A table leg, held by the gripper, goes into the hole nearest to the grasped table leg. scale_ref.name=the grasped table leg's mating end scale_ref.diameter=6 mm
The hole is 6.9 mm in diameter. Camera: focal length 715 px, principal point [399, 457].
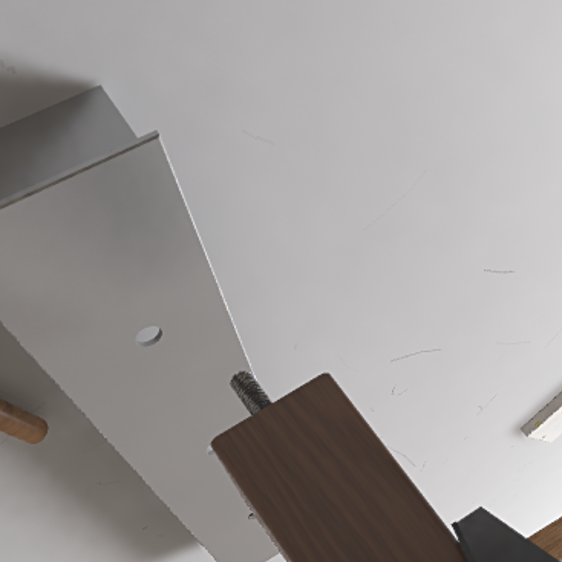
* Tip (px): [240, 379]
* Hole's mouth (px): [148, 336]
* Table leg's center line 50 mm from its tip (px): [349, 529]
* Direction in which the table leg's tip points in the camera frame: [-0.57, -0.69, 0.45]
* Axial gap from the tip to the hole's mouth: 22 mm
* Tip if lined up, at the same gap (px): [187, 400]
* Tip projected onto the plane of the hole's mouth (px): [200, 318]

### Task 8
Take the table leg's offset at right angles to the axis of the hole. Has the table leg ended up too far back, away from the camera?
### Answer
Yes

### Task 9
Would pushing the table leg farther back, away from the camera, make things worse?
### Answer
Yes

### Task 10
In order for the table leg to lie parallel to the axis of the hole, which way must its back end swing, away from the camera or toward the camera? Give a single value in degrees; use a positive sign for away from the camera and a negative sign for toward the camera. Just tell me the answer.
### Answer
+6

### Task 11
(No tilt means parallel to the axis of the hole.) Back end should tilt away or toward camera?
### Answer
away
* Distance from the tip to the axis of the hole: 14 mm
